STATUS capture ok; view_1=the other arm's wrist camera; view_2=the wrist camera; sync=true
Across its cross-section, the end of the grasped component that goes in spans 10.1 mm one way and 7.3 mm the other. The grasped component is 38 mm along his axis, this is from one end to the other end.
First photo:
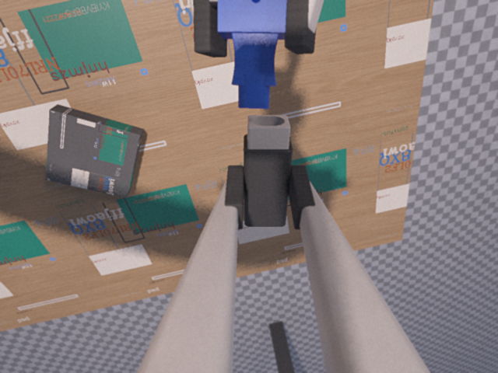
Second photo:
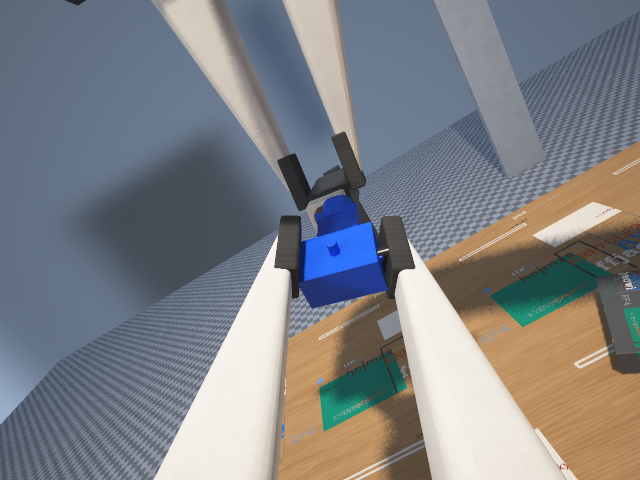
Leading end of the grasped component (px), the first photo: (253, 108)
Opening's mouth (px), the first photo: (268, 120)
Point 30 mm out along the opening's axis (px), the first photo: (272, 21)
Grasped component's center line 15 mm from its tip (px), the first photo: (255, 58)
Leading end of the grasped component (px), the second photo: (337, 204)
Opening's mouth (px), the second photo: (329, 215)
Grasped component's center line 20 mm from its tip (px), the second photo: (340, 242)
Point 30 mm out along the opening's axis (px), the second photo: (320, 247)
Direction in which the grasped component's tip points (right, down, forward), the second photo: [0.00, -0.63, 0.78]
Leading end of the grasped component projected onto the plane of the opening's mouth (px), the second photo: (338, 199)
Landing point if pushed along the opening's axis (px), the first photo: (253, 125)
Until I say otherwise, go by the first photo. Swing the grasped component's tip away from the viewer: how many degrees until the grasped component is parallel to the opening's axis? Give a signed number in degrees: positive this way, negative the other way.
19.1
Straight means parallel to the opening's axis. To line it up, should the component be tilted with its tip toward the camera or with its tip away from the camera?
Tilt it 19.1° with its tip away from the camera.
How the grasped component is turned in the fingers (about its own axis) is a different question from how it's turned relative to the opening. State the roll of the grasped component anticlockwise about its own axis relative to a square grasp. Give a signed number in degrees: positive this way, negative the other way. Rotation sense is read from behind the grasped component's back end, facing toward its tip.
20.7
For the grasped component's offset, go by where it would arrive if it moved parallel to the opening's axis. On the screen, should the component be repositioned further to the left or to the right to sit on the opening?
It should be repositioned further to the right.
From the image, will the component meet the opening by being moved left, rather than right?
No
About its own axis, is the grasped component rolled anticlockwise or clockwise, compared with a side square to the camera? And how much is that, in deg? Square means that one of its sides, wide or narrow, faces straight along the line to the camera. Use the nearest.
3.0° clockwise
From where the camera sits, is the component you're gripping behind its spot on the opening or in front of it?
In front
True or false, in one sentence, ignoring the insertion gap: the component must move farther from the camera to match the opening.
True, it must move farther from the camera.
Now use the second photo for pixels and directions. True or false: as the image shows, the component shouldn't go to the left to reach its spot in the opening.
False
